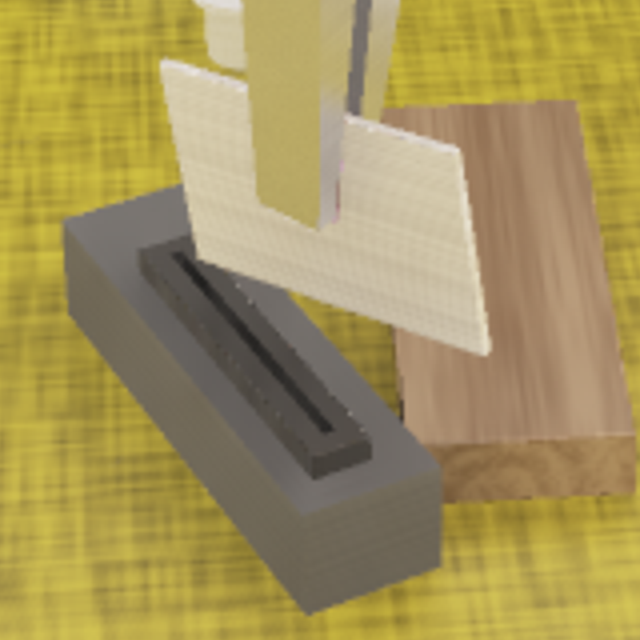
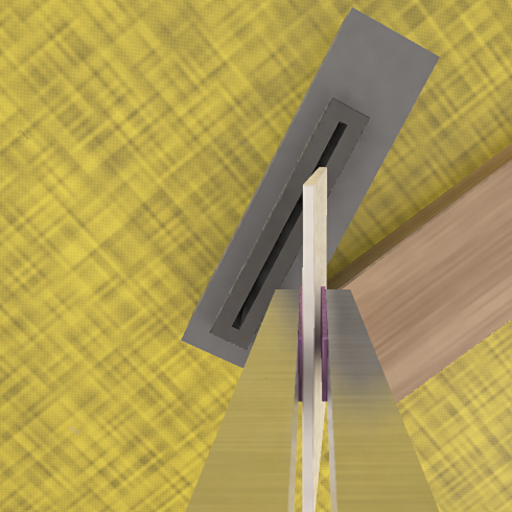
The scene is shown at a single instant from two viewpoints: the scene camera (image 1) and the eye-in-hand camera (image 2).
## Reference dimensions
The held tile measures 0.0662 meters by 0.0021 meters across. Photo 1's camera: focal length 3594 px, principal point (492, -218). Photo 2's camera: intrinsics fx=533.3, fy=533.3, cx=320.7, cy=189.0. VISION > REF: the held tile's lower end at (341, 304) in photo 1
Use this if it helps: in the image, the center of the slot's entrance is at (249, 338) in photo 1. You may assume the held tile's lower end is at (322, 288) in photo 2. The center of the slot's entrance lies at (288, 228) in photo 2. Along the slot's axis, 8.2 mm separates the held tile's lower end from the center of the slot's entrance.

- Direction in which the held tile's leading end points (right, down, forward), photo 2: [0.06, -0.11, 0.99]
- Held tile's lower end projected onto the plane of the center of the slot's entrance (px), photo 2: (320, 278)
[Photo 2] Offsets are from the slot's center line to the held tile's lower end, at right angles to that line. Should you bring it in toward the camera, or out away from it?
In toward the camera
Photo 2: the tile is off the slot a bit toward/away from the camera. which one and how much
away, 16.2 mm
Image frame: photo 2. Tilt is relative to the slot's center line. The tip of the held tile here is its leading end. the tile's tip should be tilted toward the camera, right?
yes
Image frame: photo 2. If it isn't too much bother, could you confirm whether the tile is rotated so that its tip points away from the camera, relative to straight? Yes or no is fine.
Yes
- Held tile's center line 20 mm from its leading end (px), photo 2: (317, 313)
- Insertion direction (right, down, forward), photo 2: [-0.07, -0.16, 0.99]
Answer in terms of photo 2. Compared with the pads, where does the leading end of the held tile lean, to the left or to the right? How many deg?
4° right
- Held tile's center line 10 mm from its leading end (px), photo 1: (334, 263)
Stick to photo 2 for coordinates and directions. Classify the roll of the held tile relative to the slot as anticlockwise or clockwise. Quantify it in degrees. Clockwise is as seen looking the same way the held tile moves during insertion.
28° anticlockwise
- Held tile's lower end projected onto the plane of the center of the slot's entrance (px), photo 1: (342, 340)
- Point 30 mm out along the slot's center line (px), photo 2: (289, 257)
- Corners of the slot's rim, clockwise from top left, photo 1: (170, 255), (182, 251), (334, 429), (322, 433)
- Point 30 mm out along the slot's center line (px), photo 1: (243, 206)
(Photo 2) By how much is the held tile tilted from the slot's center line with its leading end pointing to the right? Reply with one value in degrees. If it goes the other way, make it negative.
7
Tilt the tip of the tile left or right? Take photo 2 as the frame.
Left
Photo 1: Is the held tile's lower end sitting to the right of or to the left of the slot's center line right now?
Right
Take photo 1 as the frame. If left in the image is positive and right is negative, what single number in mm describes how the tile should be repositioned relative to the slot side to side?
+17.6 mm
